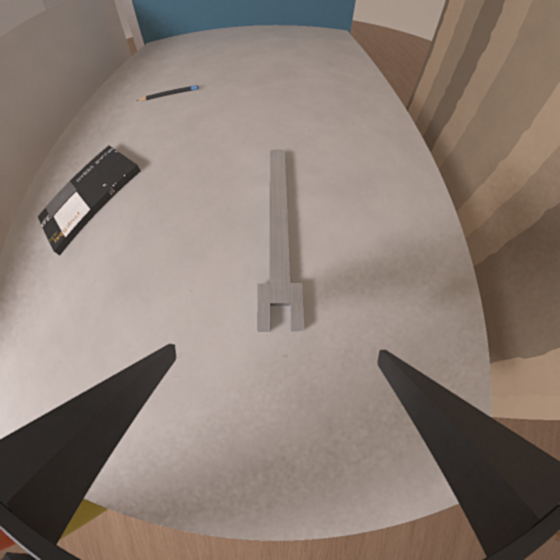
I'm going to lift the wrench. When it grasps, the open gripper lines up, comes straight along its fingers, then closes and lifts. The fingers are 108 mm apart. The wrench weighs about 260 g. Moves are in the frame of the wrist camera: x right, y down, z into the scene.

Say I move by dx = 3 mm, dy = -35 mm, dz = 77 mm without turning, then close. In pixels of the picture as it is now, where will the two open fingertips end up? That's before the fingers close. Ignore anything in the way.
(214, 283) and (347, 287)

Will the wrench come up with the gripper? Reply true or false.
true

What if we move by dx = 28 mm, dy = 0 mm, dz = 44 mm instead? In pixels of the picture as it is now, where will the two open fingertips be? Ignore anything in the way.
(240, 335) and (391, 336)

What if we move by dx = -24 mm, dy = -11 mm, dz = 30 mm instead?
(160, 319) and (325, 327)

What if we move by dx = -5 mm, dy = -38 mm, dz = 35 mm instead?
(187, 279) and (353, 284)

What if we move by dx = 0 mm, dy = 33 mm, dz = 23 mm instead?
(193, 389) and (361, 393)

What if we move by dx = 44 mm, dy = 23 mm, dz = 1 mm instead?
(259, 395) and (438, 385)

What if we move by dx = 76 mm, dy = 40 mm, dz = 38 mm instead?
(309, 393) and (441, 382)

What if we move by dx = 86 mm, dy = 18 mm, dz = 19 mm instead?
(330, 373) and (469, 360)
